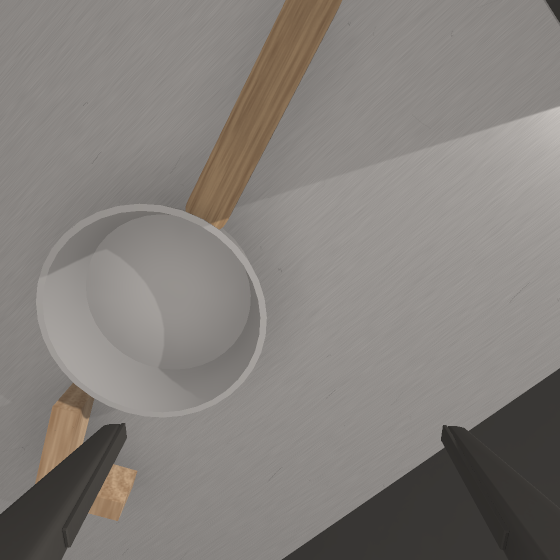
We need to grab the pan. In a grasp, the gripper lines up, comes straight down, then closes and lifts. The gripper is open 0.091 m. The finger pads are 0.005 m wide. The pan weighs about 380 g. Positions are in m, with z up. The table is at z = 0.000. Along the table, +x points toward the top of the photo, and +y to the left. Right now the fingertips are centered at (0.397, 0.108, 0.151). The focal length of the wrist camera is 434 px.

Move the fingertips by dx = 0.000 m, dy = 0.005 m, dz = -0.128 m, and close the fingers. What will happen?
It swings in the fingers, since they grip too far from its center of mass.
